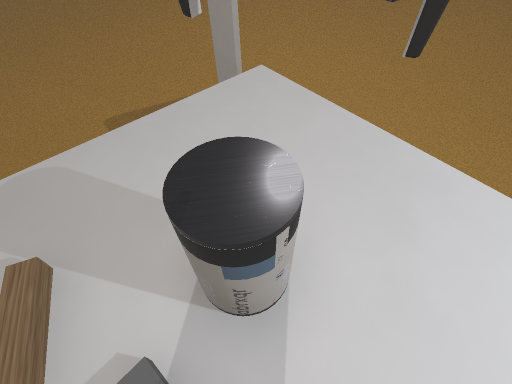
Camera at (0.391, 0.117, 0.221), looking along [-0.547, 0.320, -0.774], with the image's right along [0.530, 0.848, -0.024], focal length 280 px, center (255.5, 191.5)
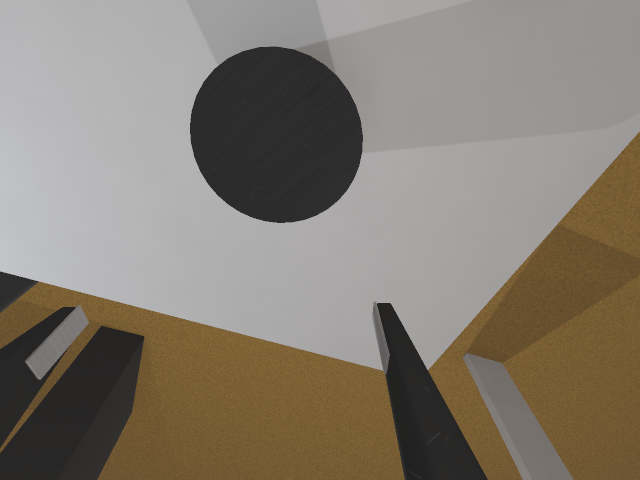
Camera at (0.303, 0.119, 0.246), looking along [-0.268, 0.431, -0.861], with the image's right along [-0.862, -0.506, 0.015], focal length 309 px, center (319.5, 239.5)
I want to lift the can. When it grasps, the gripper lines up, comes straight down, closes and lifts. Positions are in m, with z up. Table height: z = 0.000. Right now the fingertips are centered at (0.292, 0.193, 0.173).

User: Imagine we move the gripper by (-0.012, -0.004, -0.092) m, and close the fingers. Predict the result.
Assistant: It slips out as the fingers close.

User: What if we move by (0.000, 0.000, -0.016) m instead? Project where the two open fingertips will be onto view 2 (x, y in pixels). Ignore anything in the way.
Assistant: (113, 282) and (365, 279)

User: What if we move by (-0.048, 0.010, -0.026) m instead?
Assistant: (234, 325) and (437, 323)
